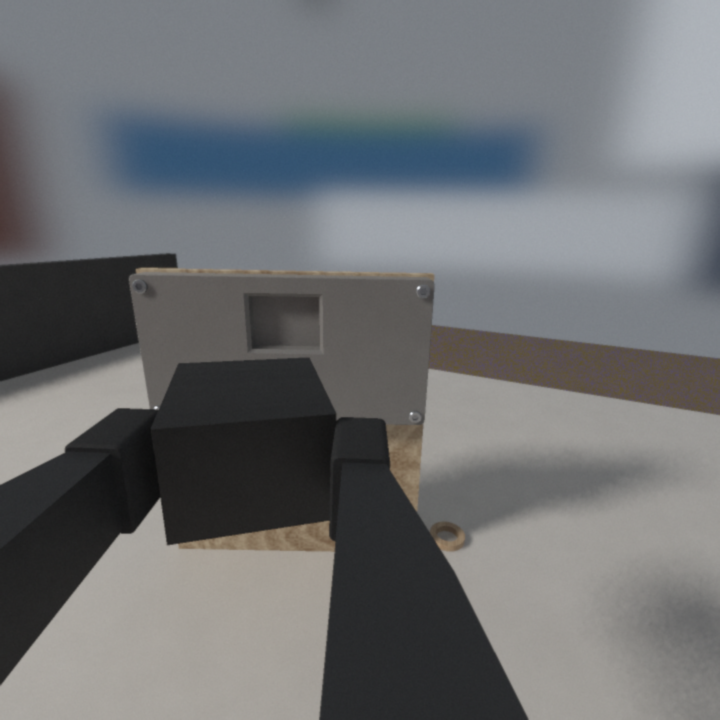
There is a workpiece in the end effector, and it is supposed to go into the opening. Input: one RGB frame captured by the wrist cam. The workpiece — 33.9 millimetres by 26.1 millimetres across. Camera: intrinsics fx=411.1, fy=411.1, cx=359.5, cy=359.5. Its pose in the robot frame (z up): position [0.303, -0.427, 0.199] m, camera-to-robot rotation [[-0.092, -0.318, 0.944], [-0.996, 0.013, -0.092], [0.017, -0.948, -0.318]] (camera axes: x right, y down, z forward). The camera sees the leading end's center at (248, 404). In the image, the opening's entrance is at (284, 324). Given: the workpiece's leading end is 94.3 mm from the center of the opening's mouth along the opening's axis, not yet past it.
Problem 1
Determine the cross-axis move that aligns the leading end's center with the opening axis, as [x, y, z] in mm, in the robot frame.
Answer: [0.7, 7.3, -0.1]

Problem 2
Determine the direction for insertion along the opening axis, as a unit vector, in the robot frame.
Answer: [1.00, -0.10, 0.00]

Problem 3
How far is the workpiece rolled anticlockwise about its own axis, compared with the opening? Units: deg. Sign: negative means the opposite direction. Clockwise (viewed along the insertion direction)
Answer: -1

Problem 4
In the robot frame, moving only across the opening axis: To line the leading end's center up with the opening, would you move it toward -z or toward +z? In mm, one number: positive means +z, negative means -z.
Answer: -0.1

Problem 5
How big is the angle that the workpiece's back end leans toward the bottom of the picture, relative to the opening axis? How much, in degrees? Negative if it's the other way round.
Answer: 1
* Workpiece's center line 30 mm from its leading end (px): (251, 463)
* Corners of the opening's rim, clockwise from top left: (247, 296), (318, 297), (319, 351), (251, 349)
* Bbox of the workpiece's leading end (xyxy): [178, 357, 309, 451]
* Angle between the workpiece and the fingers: 16°
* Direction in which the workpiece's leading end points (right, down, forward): [-0.26, -0.32, 0.91]
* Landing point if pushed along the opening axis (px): (299, 324)
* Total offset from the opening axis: 7.3 mm
